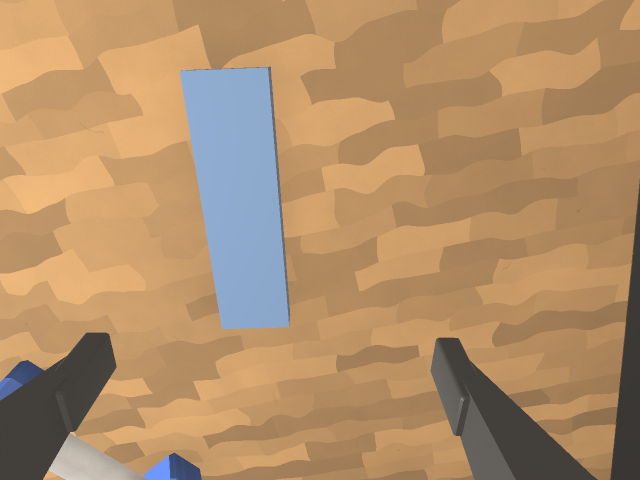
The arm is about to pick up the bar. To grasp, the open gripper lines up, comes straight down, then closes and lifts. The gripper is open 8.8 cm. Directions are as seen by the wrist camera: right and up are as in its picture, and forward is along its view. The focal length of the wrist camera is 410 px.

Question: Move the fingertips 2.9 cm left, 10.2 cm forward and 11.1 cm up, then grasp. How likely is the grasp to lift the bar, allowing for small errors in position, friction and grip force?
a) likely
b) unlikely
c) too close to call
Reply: a

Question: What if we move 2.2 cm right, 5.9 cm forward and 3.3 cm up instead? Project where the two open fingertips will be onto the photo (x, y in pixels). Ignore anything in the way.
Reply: (236, 232) and (446, 236)

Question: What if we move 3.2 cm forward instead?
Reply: (159, 325) and (407, 329)
